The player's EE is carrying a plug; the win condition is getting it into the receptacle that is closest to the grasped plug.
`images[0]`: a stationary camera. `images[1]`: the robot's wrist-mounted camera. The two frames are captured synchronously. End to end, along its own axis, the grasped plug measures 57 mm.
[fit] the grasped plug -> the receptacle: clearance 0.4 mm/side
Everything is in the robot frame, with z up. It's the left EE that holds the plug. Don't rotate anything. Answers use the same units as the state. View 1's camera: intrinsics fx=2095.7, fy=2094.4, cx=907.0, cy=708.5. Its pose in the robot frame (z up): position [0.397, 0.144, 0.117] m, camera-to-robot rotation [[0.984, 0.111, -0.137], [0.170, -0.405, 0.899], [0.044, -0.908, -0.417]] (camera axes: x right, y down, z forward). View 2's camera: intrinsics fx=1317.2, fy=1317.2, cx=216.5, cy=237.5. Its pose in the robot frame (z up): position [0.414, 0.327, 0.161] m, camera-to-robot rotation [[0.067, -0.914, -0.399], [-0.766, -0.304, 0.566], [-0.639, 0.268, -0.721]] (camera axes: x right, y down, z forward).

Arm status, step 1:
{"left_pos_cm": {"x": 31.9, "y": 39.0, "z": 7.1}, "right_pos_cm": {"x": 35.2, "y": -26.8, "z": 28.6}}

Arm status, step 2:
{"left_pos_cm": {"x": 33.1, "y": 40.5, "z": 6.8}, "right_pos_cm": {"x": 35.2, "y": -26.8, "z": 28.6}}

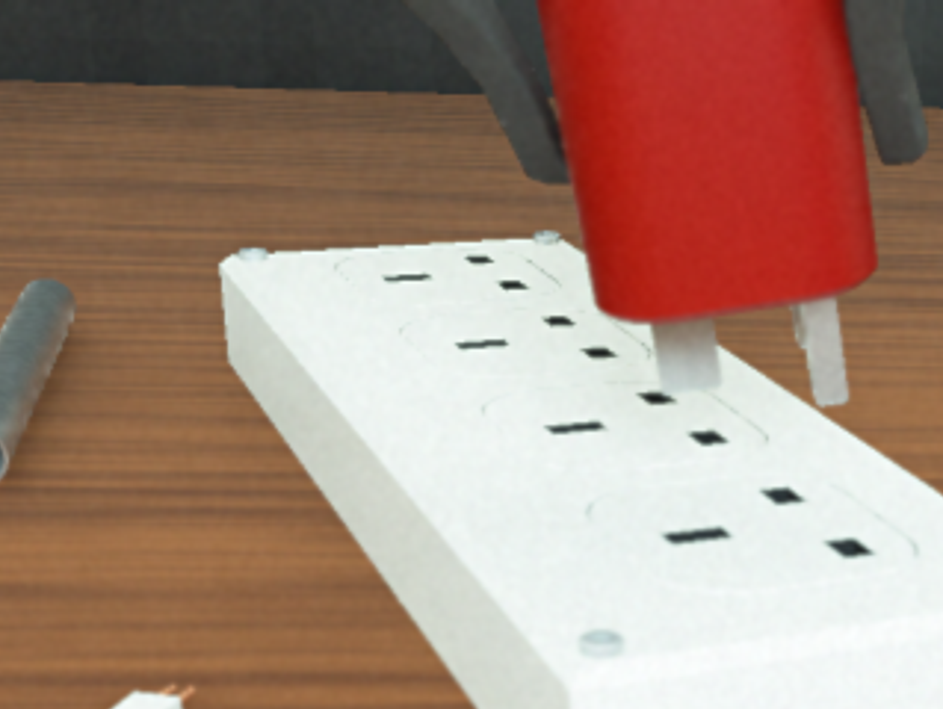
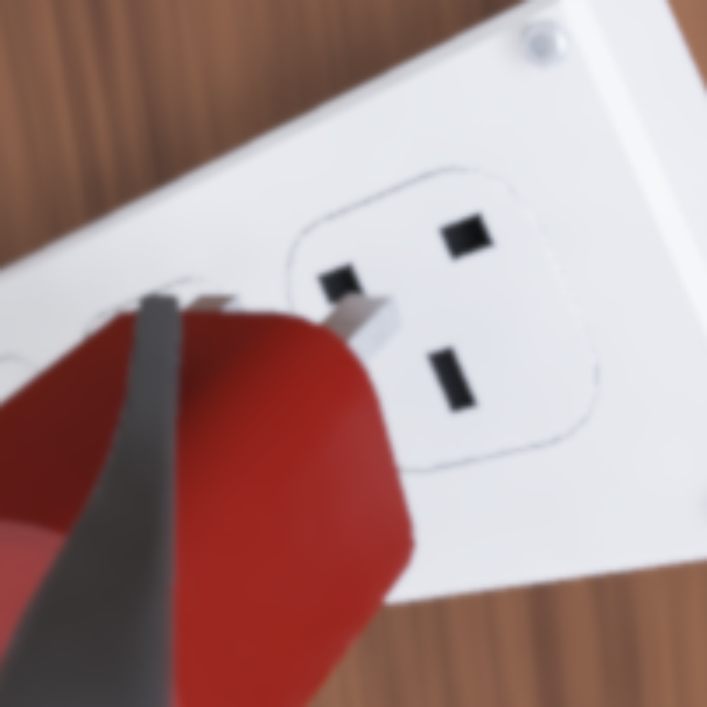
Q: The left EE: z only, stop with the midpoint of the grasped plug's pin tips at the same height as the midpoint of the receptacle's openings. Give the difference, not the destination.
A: {"x": 0.0, "y": 0.0, "z": -1.9}

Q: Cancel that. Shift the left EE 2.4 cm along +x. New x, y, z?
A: {"x": 35.5, "y": 40.5, "z": 6.8}
